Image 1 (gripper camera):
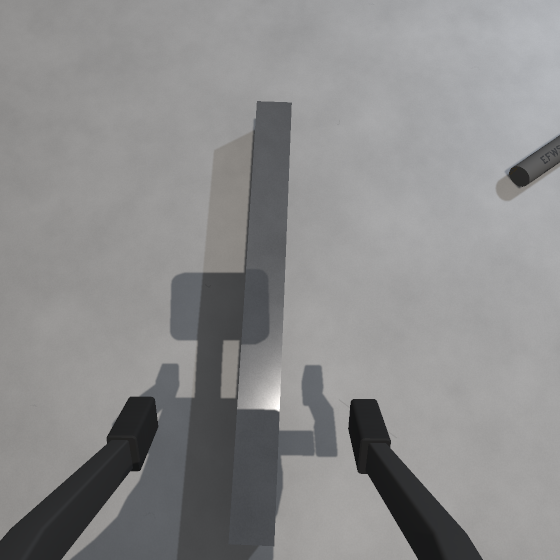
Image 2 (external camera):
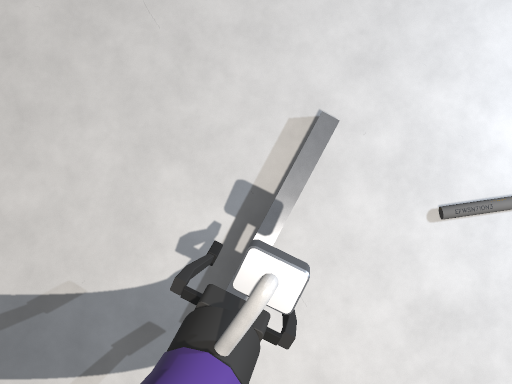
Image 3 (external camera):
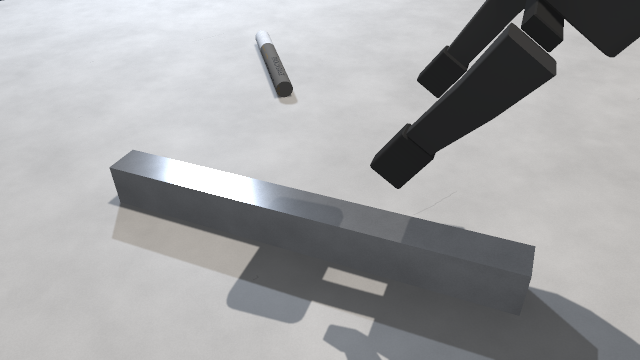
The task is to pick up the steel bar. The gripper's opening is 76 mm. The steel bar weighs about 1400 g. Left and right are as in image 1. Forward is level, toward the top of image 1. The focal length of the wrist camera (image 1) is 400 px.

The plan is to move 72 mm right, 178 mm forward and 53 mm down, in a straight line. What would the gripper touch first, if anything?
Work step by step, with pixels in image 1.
Path of the gripper's tip: (253, 413) to (376, 110)
Height above the table: 95 mm to 42 mm
Nothing is in the way.
Answer: Nothing

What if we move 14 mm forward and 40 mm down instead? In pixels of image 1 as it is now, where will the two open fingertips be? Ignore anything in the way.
(182, 377) and (334, 379)

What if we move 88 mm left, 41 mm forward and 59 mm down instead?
(36, 327) and (171, 328)
